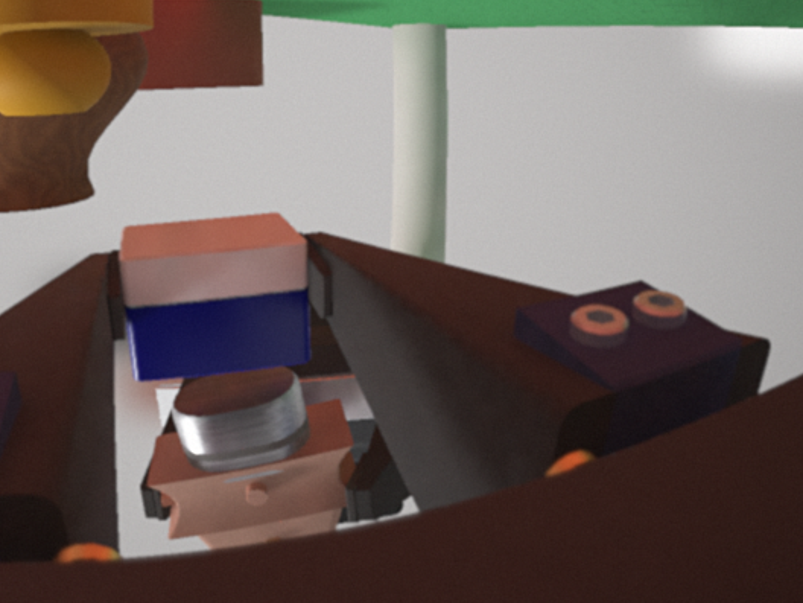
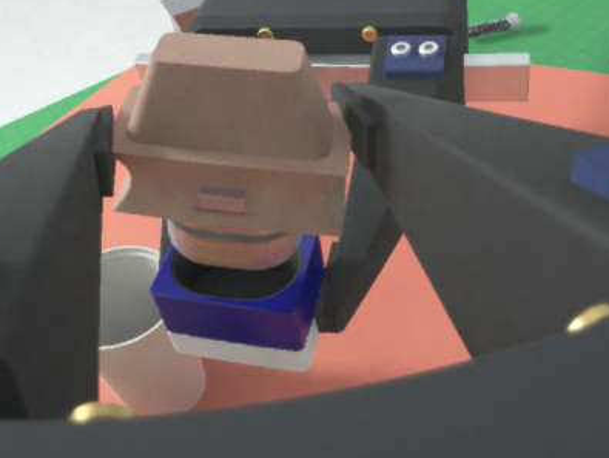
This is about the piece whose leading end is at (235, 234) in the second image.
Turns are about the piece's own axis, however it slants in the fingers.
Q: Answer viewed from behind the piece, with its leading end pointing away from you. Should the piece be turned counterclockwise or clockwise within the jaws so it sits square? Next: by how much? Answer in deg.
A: Counterclockwise, 18°
